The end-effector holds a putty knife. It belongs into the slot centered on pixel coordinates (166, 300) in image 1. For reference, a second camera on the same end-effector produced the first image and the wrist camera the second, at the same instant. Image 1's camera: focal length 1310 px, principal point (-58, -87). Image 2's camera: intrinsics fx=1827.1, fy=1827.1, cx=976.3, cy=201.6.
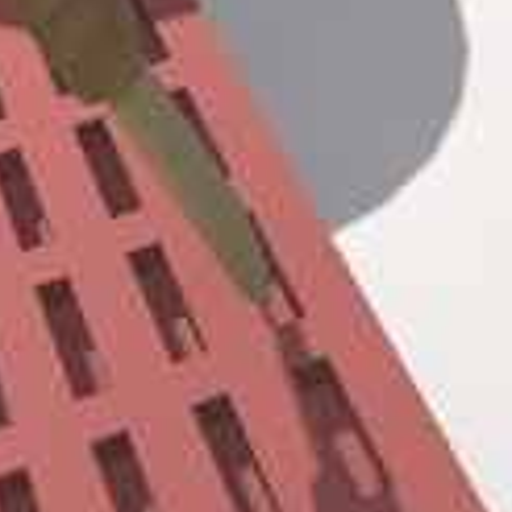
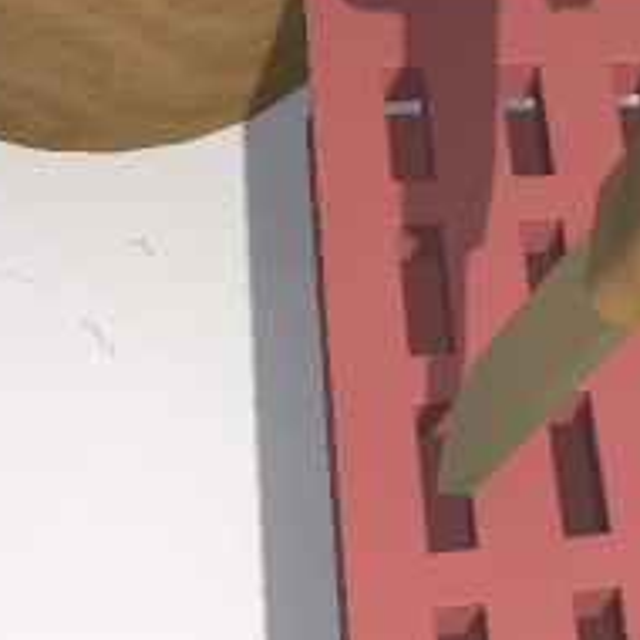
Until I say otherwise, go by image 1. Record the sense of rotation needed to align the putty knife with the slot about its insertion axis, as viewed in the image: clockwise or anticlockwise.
anticlockwise
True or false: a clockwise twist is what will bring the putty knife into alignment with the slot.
False
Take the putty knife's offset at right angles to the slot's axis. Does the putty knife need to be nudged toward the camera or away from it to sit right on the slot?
Toward it
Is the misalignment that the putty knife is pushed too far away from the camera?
Yes
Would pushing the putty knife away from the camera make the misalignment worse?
Yes
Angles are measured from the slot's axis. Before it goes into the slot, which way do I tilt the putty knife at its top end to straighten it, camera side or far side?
Camera side
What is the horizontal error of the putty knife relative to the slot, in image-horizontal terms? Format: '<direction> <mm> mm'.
right 14 mm
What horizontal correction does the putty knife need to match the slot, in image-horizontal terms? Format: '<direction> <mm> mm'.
left 14 mm
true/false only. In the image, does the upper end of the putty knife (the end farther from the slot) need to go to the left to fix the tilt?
false
